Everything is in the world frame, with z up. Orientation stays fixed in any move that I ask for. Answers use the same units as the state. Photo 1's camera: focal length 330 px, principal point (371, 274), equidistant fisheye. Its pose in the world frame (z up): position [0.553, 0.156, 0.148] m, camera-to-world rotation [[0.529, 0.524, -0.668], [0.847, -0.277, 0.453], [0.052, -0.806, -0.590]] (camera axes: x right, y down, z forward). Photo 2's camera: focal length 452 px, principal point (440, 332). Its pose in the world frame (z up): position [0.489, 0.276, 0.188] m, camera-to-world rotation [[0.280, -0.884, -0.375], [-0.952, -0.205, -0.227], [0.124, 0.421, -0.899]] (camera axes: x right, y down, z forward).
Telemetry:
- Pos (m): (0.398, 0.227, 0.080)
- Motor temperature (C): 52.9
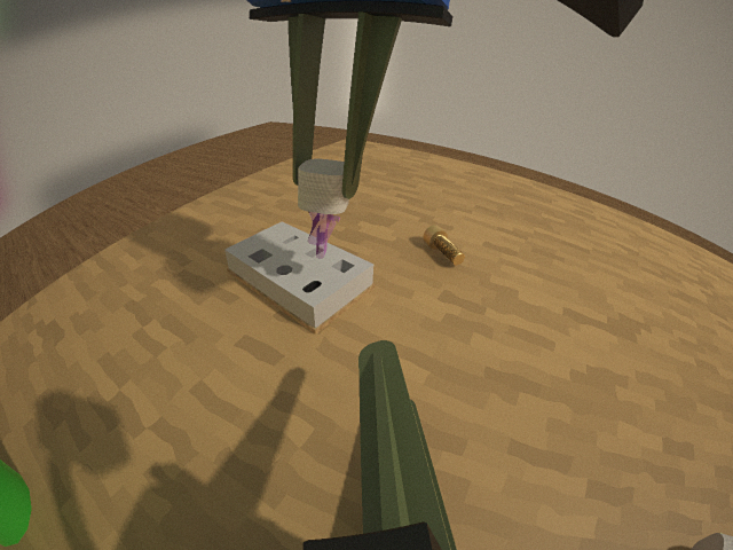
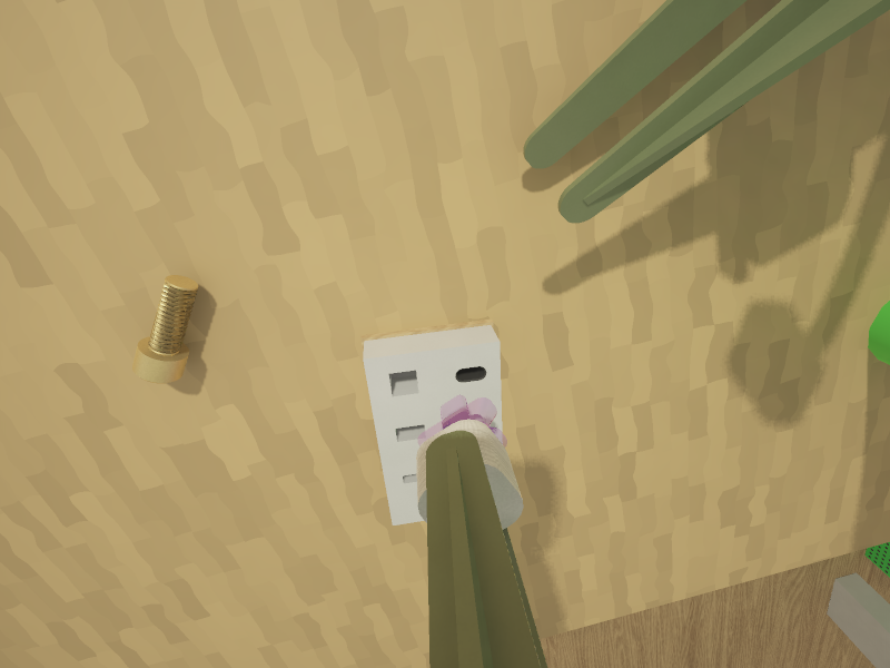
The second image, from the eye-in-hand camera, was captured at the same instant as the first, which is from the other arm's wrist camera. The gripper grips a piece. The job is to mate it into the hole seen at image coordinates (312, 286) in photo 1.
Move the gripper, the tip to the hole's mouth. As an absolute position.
(0.403, 0.218, 0.062)
